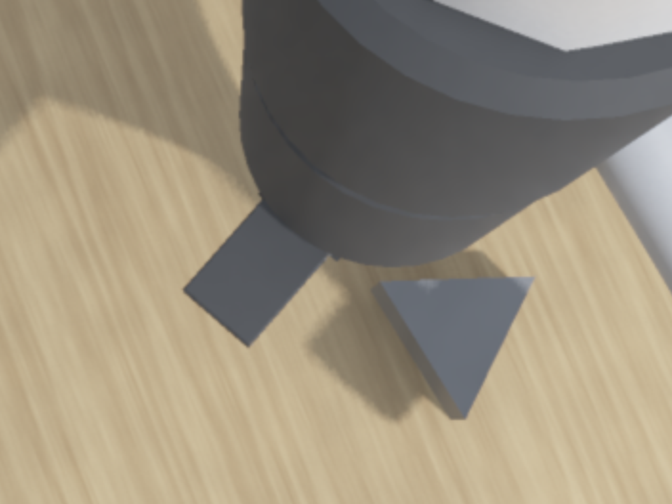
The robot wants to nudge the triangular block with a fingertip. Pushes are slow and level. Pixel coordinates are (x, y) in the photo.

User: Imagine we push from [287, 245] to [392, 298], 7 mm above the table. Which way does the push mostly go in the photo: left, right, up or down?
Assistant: right

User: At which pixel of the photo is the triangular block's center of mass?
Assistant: [452, 328]

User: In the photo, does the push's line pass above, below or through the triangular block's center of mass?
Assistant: Through it

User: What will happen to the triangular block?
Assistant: It slides along with almost no turn.
